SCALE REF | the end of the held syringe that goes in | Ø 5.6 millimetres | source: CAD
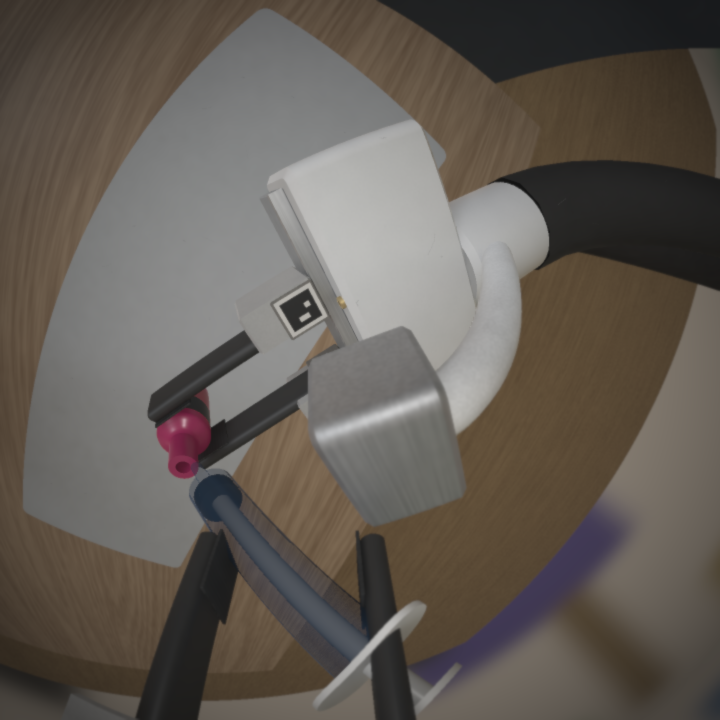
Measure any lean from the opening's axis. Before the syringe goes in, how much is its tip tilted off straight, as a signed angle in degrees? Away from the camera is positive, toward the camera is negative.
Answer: +11.4°
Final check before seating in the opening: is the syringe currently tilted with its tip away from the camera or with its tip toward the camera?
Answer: It is tilted with its tip 11.4° away from the camera.
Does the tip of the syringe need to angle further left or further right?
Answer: Further right
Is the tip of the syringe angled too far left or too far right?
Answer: Too far left
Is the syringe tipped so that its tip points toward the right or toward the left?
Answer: Its tip points toward the left.
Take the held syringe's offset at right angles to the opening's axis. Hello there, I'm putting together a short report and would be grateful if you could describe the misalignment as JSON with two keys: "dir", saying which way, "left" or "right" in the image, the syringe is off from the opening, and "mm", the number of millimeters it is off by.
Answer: {"dir": "right", "mm": 5}
